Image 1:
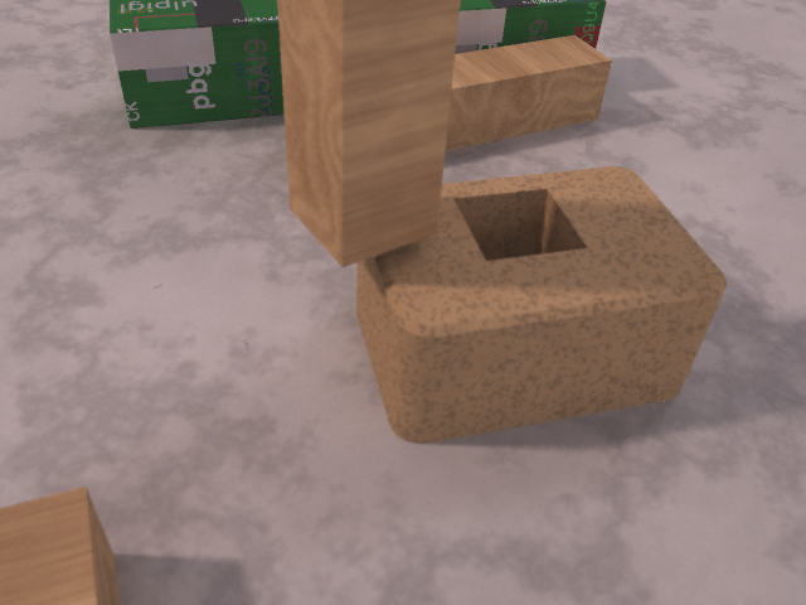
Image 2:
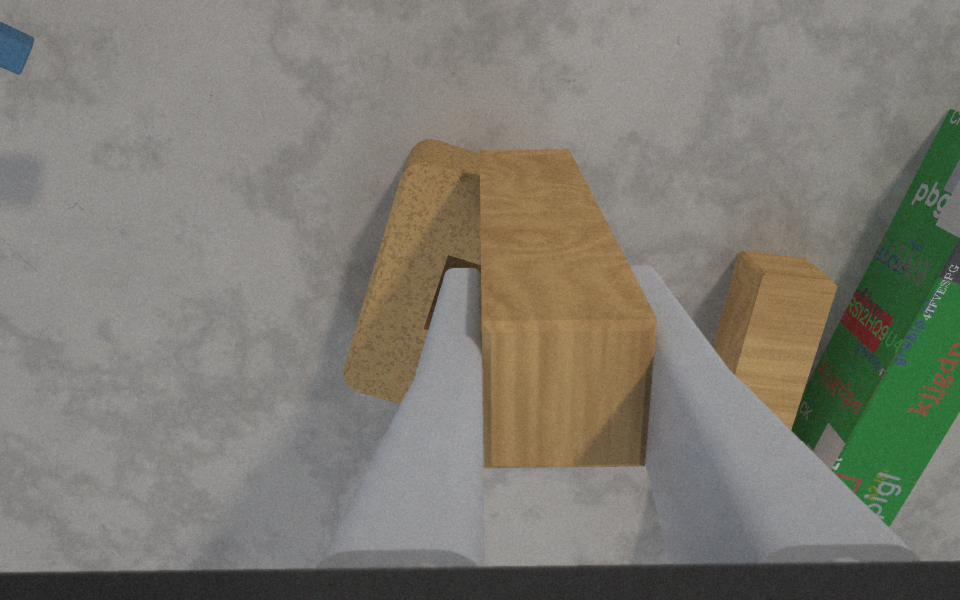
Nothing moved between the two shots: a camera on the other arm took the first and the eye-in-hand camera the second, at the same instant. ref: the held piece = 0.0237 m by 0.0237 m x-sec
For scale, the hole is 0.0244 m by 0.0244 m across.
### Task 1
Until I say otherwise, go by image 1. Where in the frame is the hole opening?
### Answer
[518, 222]
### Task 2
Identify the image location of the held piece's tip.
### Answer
[362, 225]
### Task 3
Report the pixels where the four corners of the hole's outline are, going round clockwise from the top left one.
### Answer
[453, 198], [546, 188], [588, 248], [486, 261]
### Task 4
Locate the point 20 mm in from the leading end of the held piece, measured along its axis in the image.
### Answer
[363, 146]
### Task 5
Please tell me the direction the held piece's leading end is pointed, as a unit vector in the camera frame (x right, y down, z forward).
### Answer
[-0.05, 0.74, 0.67]
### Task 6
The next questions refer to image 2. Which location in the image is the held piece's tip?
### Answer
[523, 191]
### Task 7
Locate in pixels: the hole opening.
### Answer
[475, 304]
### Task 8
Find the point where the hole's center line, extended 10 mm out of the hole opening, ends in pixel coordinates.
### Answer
[475, 318]
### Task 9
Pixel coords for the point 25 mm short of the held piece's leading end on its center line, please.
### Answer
[529, 218]
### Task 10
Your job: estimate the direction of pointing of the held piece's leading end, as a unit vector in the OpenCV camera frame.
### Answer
[0.00, -0.39, 0.92]
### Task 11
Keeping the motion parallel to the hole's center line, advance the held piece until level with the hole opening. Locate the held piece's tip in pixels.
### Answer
[523, 189]
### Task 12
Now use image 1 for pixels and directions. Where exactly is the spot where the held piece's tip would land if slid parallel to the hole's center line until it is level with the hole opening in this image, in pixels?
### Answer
[362, 235]
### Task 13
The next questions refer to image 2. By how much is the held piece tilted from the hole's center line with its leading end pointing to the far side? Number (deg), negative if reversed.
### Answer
0
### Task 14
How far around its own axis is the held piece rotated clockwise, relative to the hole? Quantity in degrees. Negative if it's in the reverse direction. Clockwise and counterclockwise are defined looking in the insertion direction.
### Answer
-19
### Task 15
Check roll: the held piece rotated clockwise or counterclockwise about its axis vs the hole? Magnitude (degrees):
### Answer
19° counterclockwise
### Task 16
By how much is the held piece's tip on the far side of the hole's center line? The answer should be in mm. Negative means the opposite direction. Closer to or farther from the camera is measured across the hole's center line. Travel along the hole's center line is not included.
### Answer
-33.3
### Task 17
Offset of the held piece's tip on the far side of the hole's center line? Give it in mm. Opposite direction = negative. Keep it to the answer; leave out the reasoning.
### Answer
-33.3
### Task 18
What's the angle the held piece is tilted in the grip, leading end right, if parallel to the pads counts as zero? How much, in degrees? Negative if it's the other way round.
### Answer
0
